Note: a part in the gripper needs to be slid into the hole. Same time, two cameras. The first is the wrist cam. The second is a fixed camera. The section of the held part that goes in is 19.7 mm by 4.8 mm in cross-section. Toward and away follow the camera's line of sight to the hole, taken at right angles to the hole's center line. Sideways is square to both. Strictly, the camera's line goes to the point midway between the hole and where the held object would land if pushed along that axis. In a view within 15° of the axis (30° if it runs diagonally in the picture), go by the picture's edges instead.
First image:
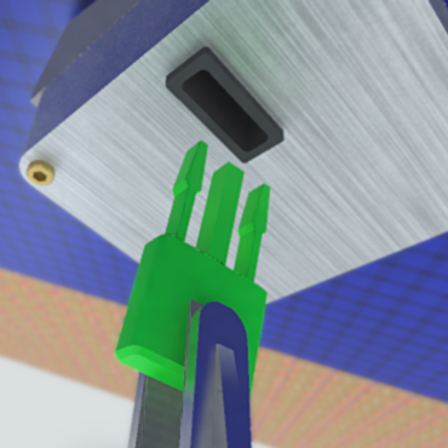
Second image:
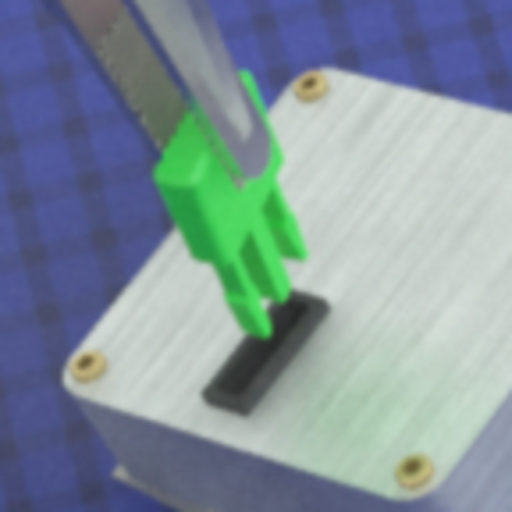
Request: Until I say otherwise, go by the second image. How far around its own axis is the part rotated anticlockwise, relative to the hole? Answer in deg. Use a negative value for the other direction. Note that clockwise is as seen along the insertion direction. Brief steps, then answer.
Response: Across its leading end, its midline runs from (262, 289) to (288, 295)
Matched to the hole, that would run from (264, 287) to (287, 297)
So it's rolled about 12° anticlockwise
So: +12

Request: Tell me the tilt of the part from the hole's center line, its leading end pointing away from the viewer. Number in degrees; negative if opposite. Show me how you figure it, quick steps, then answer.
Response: Leading end at (275, 292)
30 mm back along its center line: (226, 179)
If it were straight, that would be at (199, 169)
The difference has a component of 19.7 px toward the viewer
At about 3.97 px/mm, that's 19.7 / 3.97 = 5.0 mm
Its back end leans asin(5.0 / 30) = 10° that way, so its leading end points away from the viewer
So: +10

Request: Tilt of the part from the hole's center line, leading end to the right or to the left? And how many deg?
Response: 5° left
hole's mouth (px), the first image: (226, 113)
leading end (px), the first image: (229, 170)
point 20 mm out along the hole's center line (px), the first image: (224, 186)
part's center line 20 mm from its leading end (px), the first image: (210, 256)
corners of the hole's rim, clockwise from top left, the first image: (178, 85), (204, 66), (271, 138), (246, 153)
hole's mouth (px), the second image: (263, 346)
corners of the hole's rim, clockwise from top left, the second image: (285, 297), (312, 305), (240, 397), (213, 389)
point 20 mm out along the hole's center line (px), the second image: (213, 268)
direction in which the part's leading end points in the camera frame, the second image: [0.13, 0.54, 0.83]
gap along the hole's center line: 8.9 mm
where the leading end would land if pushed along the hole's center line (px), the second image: (297, 327)
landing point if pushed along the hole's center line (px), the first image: (229, 139)
